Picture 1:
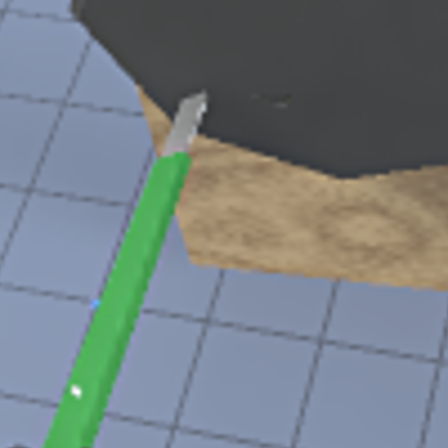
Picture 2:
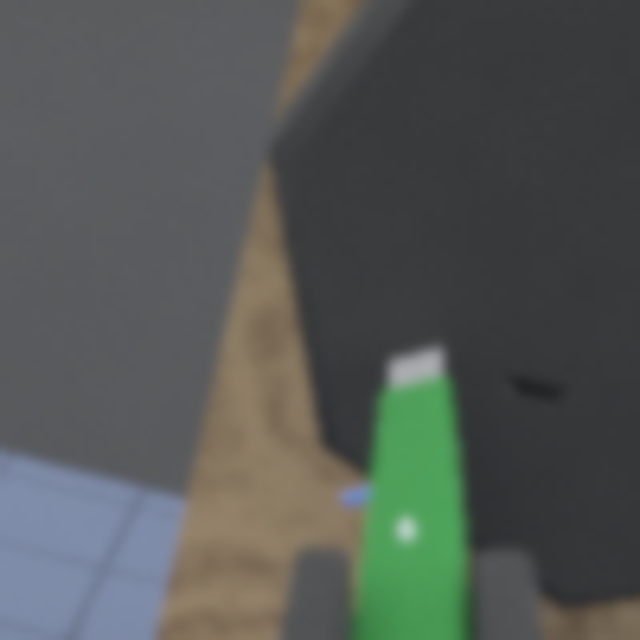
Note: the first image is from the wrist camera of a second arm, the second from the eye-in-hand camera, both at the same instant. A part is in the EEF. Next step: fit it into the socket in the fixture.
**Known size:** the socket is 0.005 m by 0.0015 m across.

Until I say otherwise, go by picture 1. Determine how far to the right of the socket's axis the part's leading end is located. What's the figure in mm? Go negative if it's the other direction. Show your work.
Leading end at (196, 98), socket at (272, 100)
Gap along the axis ≈ 1.2 mm
Pushed straight in, it lands at (198, 91)
Its miss has a component of 74.1 px to the left
Scale that way ≈ 7.38 px/mm
Offset = 74.1 / 7.38 = 10.0 mm
=> -10.0
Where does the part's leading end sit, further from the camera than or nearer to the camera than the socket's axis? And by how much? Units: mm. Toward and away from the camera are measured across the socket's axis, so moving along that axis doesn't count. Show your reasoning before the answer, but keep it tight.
Picture 1: leading end at (196, 98), socket at (272, 100)
Picture 2: leading end at (417, 361), socket at (534, 391)
Let g be the gap along the axis, d the offset away from picture 1's camera, and s the offset to the right in picture 1
s ≈ -10.0 mm
In picture 1 it looks 2.1 mm out along the axis: 0.82 g + 0.57 d + 0.02 s = 2.1
In picture 2 it looks -9.2 mm across the axis (right is positive): -0.63 d + 0.77 s = -9.2
Solving: g = 1.1 mm, d = 2.4 mm
=> Further, 2.4 mm
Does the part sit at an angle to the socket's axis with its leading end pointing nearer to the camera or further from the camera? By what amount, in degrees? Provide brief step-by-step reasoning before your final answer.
Leading end at (196, 98)
50 mm back along its center line: (81, 408)
If it were straight, that would be at (106, 437)
The difference has a component of 18.7 px nearer to the camera
At about 3.36 px/mm, that's 18.7 / 3.36 = 5.6 mm
Its back end leans asin(5.6 / 50) = 6° that way, so its leading end points further from the camera
=> Further, 6°
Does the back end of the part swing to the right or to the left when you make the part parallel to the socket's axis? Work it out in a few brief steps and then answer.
Leading end at (196, 98)
50 mm back along its center line: (81, 408)
If it were straight, that would be at (106, 437)
The difference has a component of 29.9 px to the left
At about 8.59 px/mm, that's 29.9 / 8.59 = 3.5 mm
Its back end leans asin(3.5 / 50) = 4° that way, so its leading end points to the right
=> Right
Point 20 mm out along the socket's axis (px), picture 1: (243, 225)
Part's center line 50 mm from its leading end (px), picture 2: (413, 565)
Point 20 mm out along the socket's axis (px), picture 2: (549, 492)
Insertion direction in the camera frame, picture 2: [0.00, -0.33, 0.94]
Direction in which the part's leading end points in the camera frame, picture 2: [0.00, -0.20, 0.98]
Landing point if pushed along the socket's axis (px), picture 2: (418, 356)
